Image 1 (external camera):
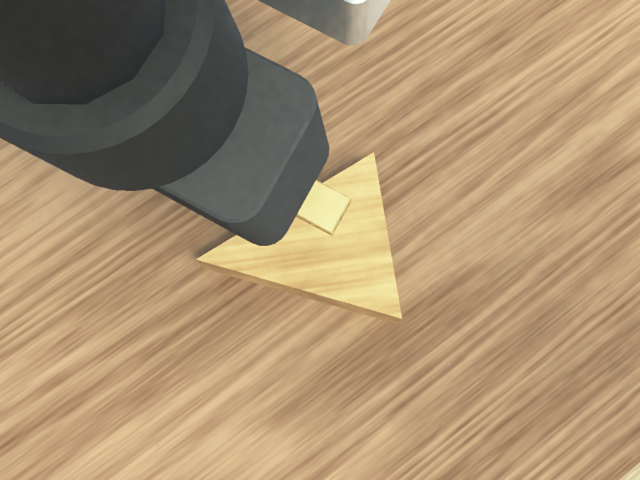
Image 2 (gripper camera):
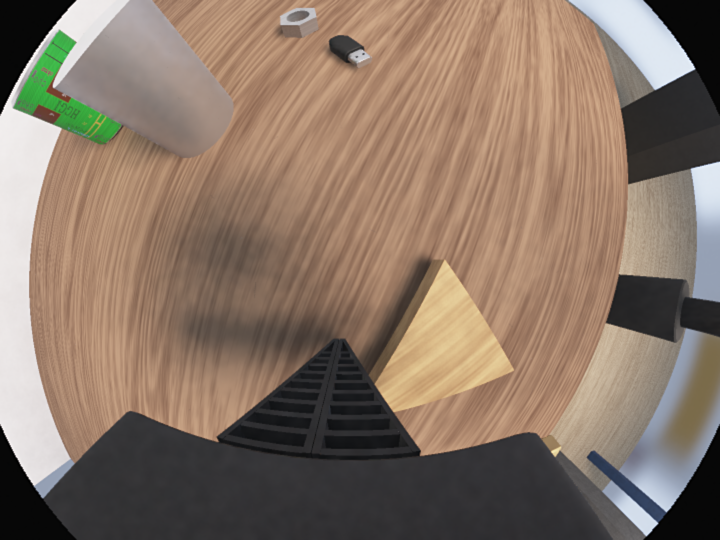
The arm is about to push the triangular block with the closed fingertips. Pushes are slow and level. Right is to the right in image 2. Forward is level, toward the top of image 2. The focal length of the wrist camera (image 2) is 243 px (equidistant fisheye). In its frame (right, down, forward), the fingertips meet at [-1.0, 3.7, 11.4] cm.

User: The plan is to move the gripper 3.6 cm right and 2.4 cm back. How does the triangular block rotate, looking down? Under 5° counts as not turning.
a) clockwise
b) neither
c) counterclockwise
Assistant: c

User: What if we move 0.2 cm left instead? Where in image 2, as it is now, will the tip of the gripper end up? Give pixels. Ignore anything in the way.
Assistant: [335, 346]
